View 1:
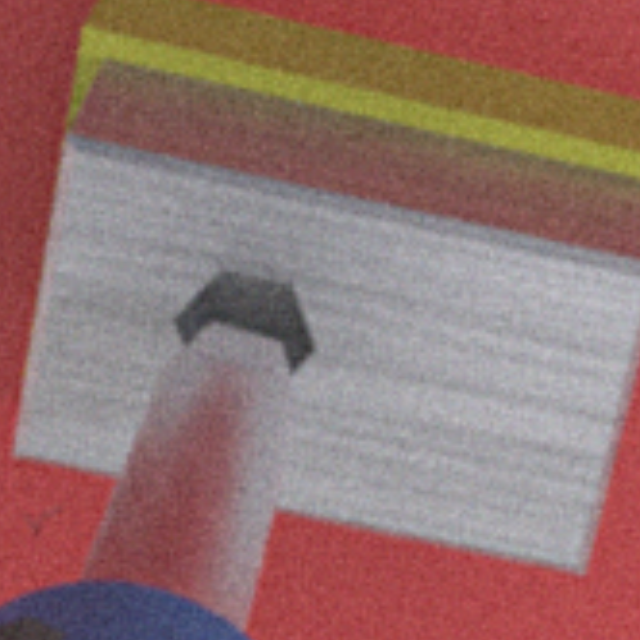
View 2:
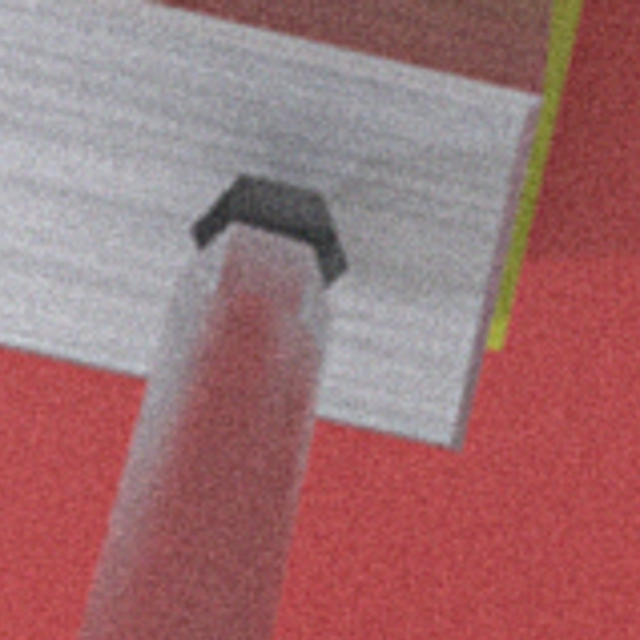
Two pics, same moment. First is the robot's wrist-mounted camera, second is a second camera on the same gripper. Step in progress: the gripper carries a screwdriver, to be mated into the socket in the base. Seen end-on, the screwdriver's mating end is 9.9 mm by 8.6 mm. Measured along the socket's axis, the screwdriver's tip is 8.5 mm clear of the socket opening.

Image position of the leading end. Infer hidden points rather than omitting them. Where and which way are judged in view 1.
(231, 385)
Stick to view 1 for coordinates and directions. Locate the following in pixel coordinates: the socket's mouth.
(245, 334)
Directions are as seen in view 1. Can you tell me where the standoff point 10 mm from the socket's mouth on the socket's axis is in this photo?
(233, 382)
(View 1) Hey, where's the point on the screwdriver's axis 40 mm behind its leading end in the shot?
(165, 592)
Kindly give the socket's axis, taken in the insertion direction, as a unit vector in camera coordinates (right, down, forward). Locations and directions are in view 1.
[-0.03, -0.43, 0.90]
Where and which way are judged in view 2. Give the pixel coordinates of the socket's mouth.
(269, 248)
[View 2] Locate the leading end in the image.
(257, 290)
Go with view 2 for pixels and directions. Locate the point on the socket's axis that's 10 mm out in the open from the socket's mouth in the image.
(251, 313)
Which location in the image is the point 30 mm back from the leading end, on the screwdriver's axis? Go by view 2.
(199, 540)
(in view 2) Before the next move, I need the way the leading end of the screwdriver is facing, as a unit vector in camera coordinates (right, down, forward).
[0.02, -0.64, 0.77]
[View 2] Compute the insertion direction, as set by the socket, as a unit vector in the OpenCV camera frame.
[0.02, -0.60, 0.80]
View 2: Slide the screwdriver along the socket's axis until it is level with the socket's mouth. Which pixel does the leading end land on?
(272, 236)
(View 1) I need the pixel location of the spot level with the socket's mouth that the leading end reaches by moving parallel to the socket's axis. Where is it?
(242, 345)
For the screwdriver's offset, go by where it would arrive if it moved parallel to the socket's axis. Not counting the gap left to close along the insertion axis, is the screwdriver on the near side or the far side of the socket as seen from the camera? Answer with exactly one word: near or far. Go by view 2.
near
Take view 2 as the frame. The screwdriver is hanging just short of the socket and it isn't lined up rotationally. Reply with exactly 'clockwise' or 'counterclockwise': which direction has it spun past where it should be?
clockwise
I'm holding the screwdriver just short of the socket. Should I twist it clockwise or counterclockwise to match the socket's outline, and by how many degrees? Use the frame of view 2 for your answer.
Counterclockwise, 5 degrees.
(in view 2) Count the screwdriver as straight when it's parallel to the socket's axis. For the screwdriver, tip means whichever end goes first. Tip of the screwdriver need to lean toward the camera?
No
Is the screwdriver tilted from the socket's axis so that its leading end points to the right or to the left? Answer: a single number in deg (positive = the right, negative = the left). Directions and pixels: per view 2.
-1
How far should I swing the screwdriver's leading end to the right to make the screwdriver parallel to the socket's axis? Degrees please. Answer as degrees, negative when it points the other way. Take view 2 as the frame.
1
